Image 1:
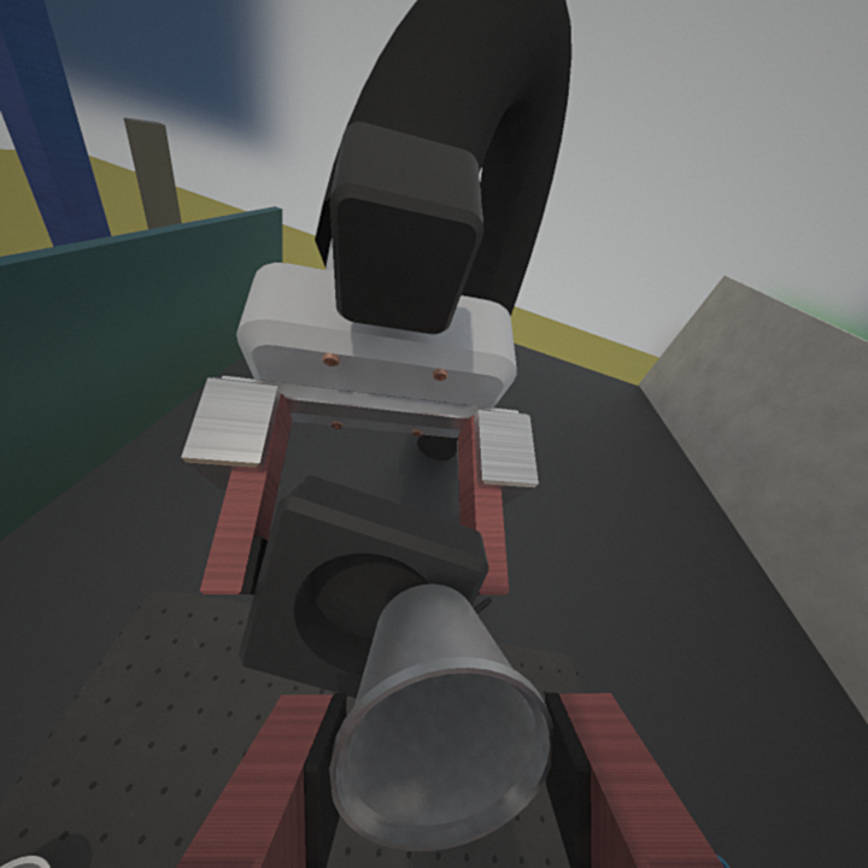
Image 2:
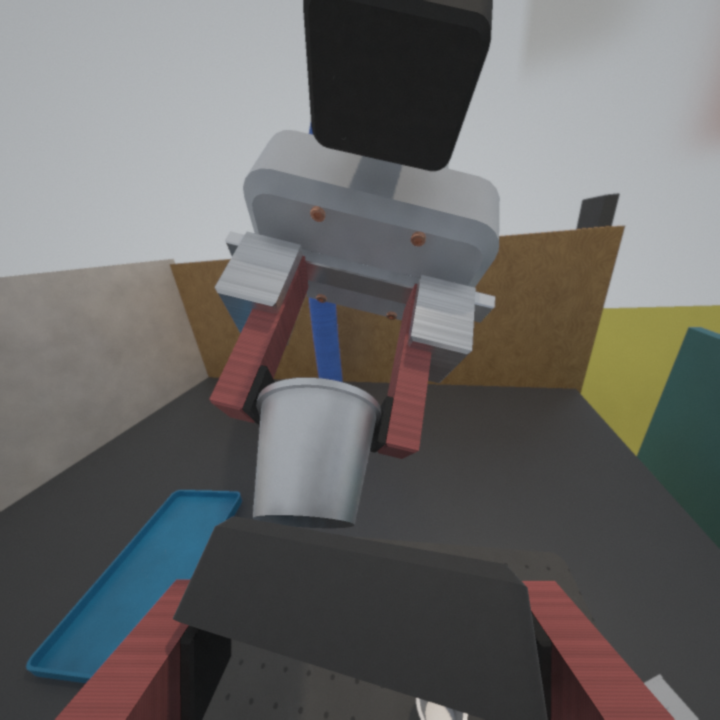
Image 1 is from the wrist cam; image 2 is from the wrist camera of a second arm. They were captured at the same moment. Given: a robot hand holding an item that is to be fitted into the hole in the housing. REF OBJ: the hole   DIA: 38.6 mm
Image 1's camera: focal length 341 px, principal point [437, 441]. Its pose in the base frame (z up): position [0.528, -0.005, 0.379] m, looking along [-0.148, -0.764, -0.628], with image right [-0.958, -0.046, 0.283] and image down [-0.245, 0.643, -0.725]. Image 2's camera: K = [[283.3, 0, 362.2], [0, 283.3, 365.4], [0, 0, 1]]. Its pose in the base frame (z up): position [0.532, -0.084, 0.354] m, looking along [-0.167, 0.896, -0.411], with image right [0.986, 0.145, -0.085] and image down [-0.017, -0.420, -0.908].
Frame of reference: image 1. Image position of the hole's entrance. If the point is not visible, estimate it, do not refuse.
[367, 617]
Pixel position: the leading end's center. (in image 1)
[426, 628]
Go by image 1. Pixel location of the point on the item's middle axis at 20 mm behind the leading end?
[438, 704]
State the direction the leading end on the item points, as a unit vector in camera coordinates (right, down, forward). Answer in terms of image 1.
[-0.14, -0.20, 0.97]
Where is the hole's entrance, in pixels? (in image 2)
[363, 556]
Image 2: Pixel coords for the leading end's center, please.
[304, 522]
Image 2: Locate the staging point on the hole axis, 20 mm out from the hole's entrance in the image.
[376, 473]
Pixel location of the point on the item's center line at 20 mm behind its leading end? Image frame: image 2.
[315, 443]
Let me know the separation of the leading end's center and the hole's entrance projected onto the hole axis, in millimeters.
4.0 mm
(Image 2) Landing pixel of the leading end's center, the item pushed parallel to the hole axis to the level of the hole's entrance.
[299, 540]
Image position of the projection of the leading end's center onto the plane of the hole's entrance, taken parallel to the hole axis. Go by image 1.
[427, 616]
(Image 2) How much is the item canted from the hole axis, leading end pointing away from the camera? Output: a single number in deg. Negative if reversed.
+4
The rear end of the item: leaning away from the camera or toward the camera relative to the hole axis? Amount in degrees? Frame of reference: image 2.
Toward, 4 deg
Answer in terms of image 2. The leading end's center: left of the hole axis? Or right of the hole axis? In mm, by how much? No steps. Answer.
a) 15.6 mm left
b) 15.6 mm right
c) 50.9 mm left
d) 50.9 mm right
a
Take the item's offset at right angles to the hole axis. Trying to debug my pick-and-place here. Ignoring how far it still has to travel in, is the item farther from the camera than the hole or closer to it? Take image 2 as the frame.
Closer
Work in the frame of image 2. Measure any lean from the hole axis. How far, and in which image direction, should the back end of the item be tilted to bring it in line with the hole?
8° to the right
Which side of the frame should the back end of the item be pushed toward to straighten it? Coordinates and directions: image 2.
Right
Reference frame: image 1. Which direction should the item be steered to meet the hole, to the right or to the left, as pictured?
It should be steered to the left.
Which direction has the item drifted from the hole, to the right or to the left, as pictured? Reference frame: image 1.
It has drifted to the right.
